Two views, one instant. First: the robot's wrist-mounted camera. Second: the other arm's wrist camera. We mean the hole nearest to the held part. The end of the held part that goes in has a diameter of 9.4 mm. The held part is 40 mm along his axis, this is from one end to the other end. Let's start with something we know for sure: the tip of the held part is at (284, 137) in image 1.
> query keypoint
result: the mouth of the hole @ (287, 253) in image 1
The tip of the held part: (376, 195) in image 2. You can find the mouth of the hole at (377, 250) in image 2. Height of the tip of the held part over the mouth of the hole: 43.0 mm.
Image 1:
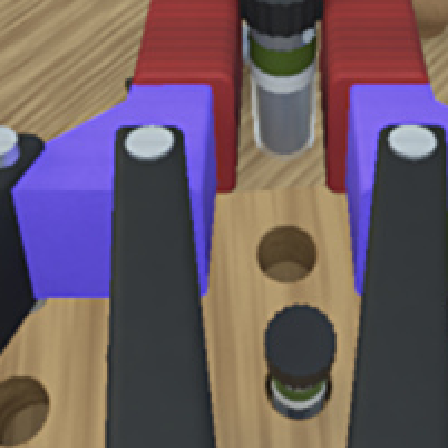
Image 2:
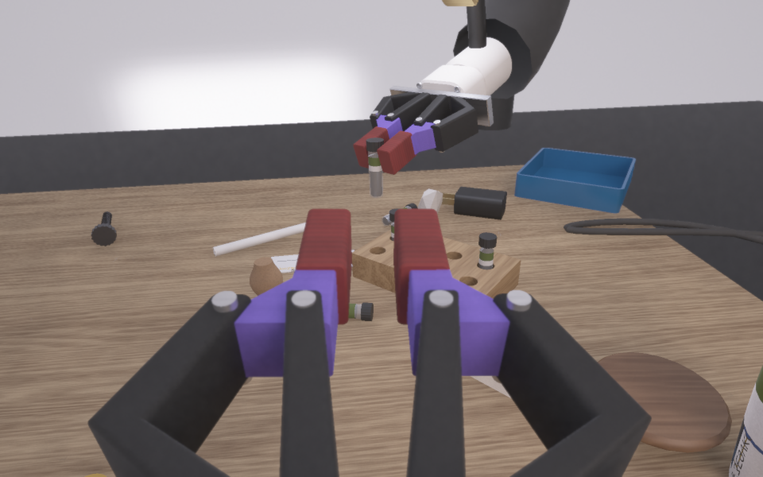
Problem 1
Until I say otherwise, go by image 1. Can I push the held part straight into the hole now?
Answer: Yes. It's lined up and straight, so slide it straight in.
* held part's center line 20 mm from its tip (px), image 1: (283, 62)
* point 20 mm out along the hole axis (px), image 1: (287, 204)
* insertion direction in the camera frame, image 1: [-0.01, 0.62, 0.78]
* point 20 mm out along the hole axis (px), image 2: (376, 225)
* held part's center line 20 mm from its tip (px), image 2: (375, 168)
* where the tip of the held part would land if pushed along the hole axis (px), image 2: (378, 250)
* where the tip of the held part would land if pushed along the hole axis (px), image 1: (284, 254)
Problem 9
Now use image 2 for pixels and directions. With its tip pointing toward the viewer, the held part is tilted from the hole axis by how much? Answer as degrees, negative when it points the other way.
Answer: -1
